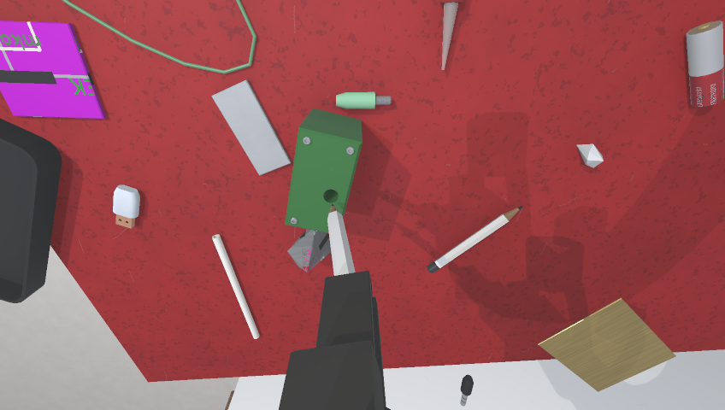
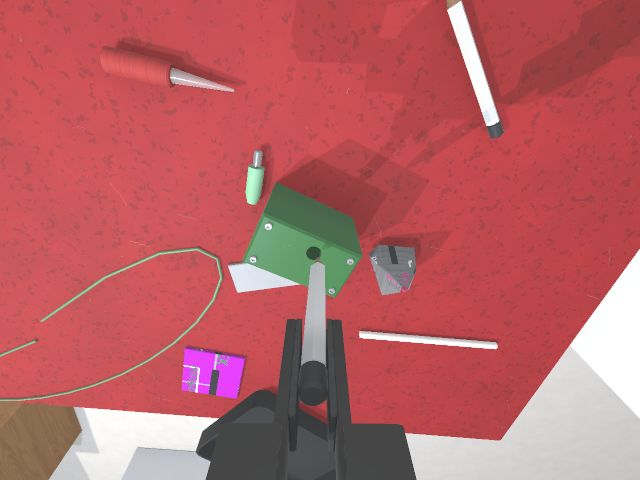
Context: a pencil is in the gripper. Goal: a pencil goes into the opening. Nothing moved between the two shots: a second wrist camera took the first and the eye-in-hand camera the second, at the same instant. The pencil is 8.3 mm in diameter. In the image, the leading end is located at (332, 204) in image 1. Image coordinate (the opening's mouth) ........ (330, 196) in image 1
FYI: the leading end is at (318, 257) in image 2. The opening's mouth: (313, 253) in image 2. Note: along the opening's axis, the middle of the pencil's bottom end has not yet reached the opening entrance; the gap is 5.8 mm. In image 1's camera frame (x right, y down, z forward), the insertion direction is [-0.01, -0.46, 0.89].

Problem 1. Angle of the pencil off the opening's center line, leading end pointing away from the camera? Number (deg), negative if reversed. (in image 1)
4
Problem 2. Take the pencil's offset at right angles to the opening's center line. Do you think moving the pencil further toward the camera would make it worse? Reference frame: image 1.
No
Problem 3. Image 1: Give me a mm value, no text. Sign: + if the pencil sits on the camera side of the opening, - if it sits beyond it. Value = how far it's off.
-2.3
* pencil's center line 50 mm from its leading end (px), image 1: (341, 255)
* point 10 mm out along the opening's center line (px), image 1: (329, 204)
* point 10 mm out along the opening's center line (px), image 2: (313, 262)
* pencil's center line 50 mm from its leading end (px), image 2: (316, 303)
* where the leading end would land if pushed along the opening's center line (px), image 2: (318, 252)
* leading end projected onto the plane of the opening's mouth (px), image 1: (333, 200)
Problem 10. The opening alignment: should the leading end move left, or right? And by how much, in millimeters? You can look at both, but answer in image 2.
left, 2.7 mm
